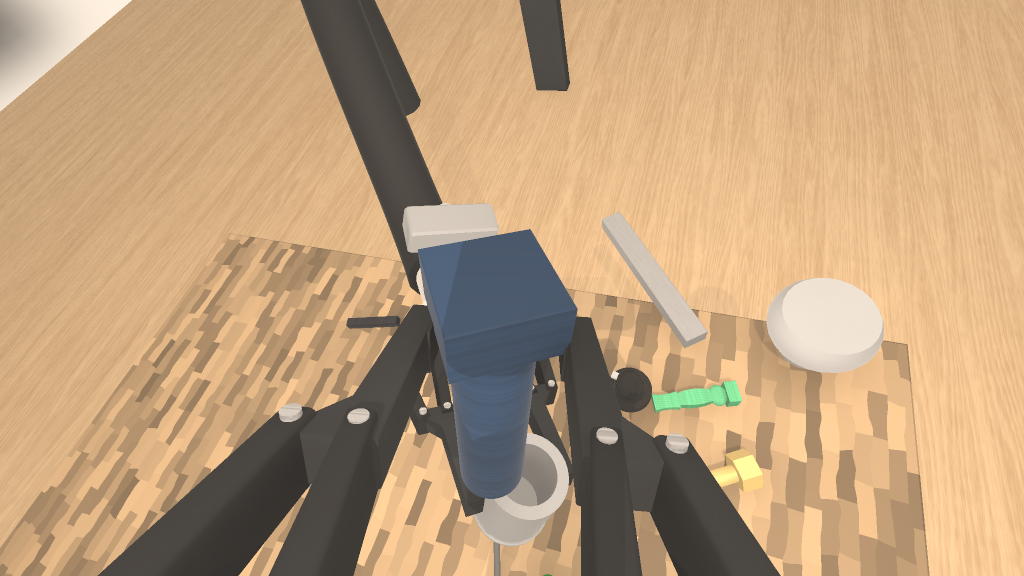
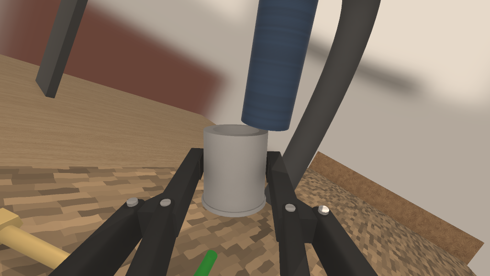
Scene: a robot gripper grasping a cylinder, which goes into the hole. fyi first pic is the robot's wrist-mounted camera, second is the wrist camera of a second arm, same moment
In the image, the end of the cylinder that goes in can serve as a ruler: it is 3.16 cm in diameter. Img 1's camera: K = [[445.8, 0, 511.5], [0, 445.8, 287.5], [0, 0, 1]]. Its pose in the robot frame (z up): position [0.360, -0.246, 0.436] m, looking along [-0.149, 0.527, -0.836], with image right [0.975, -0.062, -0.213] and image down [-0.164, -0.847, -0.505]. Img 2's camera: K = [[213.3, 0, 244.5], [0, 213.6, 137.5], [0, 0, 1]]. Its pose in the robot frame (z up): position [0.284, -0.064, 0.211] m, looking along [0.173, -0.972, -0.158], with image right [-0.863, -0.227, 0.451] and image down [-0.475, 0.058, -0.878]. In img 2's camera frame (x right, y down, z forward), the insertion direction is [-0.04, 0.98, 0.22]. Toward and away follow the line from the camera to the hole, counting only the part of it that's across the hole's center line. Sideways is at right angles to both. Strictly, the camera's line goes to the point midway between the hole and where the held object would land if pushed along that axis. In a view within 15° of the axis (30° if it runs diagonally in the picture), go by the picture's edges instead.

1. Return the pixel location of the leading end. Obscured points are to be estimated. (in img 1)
(491,466)
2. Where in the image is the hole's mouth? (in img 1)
(527,473)
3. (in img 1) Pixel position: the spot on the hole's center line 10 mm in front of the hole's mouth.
(531,466)
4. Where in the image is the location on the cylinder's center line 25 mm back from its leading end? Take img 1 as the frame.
(491,443)
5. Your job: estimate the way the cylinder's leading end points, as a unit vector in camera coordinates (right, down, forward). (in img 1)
[-0.03, 0.71, 0.70]
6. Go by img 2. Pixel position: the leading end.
(264,123)
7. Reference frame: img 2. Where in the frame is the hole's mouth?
(236,129)
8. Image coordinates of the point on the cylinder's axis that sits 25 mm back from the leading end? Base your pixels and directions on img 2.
(272,84)
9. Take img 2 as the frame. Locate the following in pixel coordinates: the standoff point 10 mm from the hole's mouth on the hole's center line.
(236,114)
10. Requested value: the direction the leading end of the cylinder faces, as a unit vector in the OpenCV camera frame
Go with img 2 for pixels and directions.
[-0.15, 0.93, 0.33]
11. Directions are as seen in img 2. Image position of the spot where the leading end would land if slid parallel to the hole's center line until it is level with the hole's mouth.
(264,132)
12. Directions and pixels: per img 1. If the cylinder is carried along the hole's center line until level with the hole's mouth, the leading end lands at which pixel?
(490,470)
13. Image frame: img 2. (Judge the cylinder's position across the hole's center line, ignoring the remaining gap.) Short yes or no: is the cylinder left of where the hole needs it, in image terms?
No
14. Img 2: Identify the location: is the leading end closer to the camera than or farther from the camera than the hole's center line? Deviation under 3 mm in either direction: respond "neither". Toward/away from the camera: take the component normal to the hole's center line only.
closer
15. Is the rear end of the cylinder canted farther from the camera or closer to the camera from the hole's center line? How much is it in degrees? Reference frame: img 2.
6.5 degrees closer
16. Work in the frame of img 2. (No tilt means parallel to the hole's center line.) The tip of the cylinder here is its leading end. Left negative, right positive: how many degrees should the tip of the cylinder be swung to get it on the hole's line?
6.6°
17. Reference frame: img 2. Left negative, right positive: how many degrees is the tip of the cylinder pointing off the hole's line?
-6.6°
